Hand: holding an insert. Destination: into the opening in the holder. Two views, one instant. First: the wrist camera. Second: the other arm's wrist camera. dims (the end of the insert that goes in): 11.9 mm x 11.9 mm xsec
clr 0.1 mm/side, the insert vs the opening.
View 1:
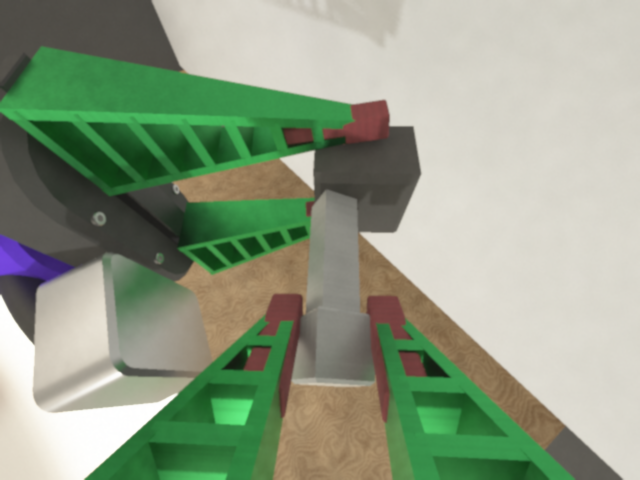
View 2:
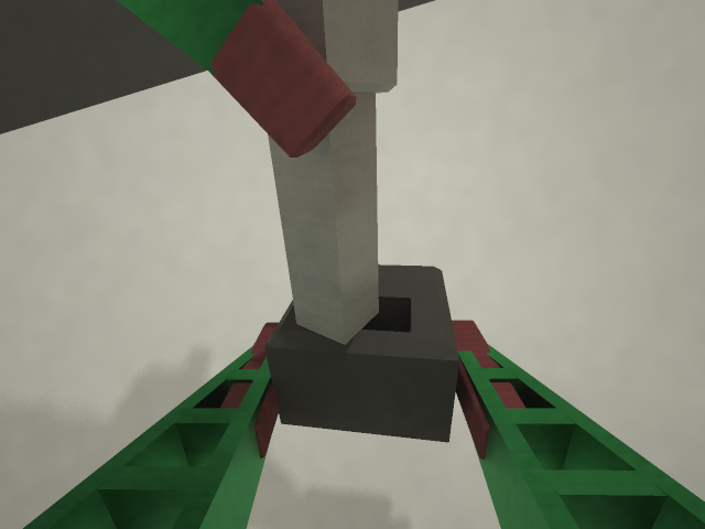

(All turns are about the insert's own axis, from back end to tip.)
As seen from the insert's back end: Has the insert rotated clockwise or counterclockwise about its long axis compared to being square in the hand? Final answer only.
Clockwise

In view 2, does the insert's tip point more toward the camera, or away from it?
Away

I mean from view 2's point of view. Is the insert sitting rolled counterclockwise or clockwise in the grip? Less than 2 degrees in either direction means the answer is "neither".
Clockwise

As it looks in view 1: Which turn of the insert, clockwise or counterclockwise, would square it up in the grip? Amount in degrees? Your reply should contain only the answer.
Counterclockwise, 28 degrees

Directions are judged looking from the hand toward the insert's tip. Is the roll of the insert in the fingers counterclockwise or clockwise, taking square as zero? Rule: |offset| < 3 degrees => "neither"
Clockwise
